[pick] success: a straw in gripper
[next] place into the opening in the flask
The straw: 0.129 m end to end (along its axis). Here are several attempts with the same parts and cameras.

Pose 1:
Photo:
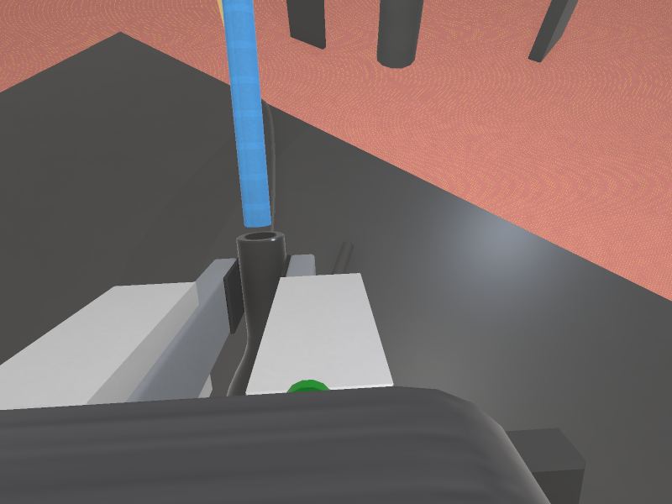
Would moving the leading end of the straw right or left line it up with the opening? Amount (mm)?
0 mm
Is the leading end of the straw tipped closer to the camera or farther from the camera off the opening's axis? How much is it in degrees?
0°
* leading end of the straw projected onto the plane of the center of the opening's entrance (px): (258, 232)
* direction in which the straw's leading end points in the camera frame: [0.04, 0.97, 0.25]

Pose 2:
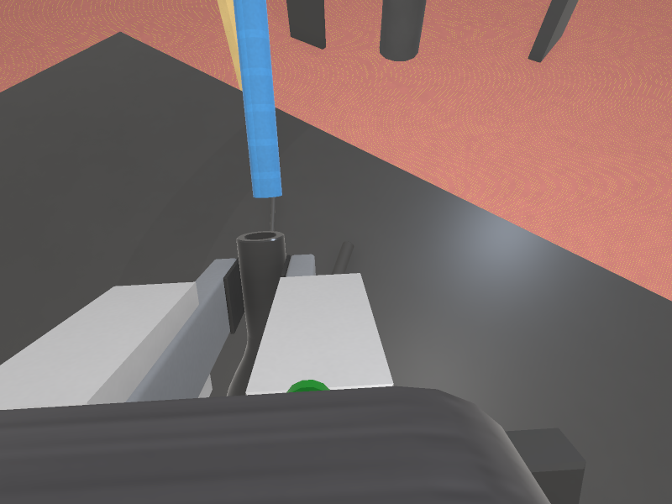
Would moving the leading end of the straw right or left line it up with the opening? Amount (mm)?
left, 3 mm
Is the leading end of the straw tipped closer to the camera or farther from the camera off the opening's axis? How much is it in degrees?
0°
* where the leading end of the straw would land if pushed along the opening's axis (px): (271, 236)
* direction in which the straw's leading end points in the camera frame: [0.05, 0.96, 0.26]

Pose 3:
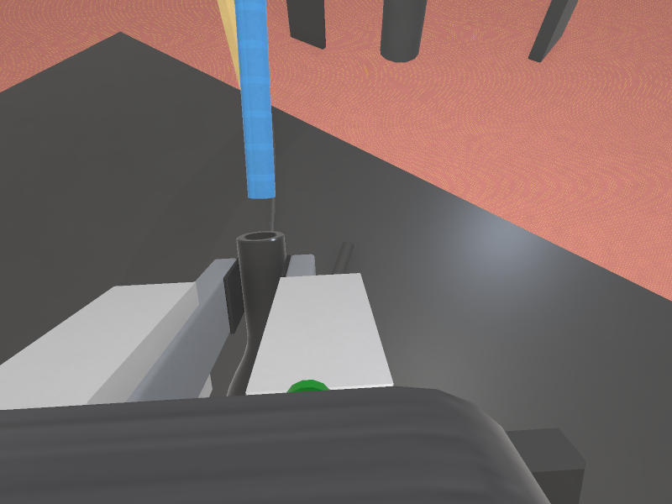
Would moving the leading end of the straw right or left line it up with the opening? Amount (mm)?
left, 2 mm
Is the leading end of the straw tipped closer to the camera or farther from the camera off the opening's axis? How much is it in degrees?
farther, 1°
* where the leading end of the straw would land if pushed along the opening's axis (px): (265, 232)
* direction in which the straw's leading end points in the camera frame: [0.00, 0.96, 0.28]

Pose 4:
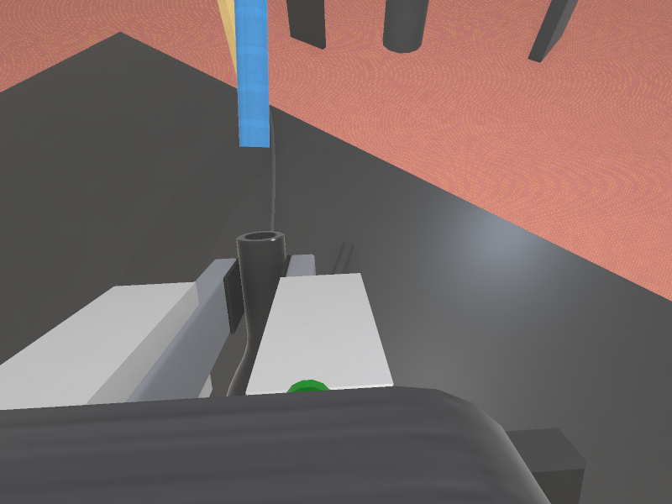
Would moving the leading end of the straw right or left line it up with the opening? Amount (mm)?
left, 1 mm
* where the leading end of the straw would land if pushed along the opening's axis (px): (263, 237)
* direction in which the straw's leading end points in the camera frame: [-0.03, 0.97, 0.26]

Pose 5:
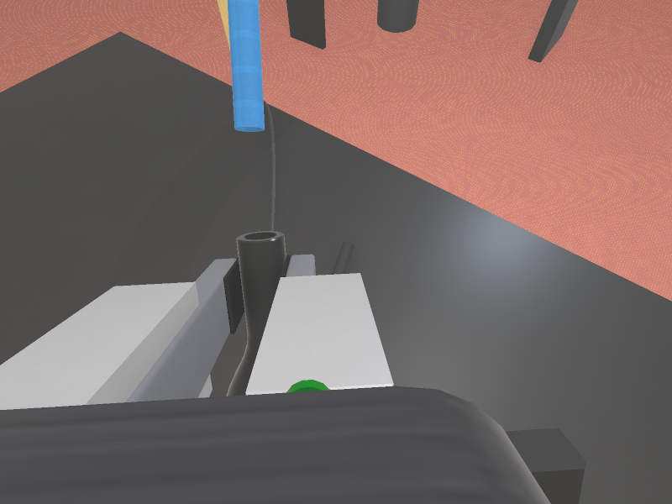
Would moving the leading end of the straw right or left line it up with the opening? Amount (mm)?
0 mm
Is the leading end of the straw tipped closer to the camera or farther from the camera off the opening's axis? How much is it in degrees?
closer, 6°
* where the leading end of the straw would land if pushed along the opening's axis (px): (260, 235)
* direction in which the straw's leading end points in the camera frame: [0.02, 0.99, 0.15]

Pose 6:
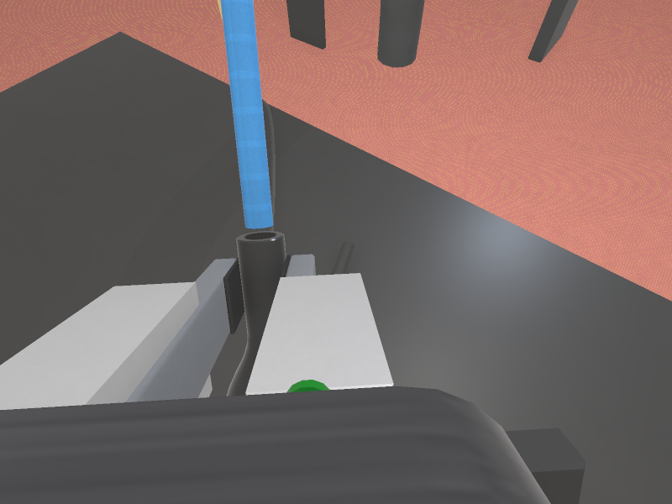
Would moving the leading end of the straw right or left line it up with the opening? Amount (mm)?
0 mm
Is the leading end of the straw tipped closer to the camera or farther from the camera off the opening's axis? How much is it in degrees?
0°
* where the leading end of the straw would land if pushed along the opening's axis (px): (260, 235)
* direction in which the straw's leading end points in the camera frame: [0.05, 0.96, 0.26]

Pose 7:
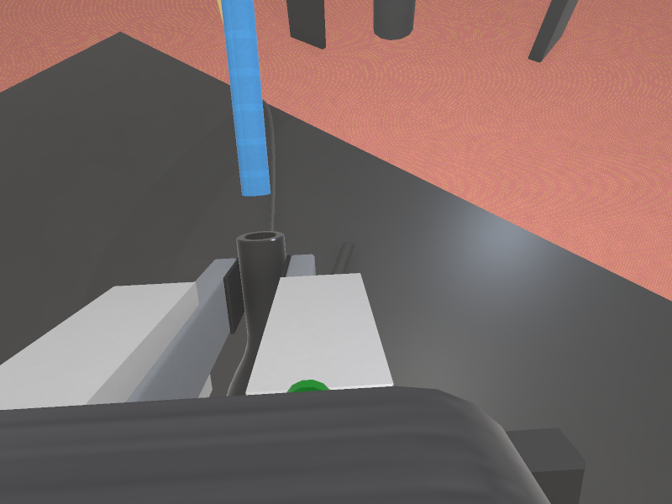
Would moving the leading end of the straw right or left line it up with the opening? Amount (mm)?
0 mm
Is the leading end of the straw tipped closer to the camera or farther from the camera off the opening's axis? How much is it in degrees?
0°
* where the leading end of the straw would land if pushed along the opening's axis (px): (260, 235)
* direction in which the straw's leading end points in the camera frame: [0.04, 0.96, 0.27]

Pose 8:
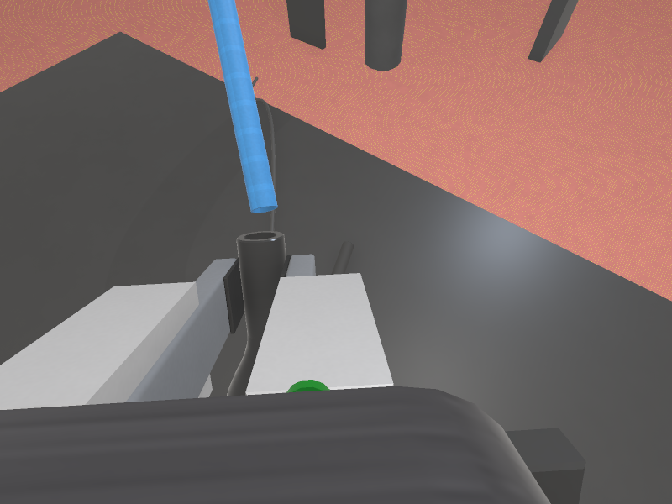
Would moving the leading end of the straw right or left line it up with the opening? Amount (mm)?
left, 2 mm
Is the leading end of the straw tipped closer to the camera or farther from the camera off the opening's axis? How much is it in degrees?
closer, 20°
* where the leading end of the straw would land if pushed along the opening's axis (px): (266, 232)
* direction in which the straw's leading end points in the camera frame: [0.21, 0.98, -0.06]
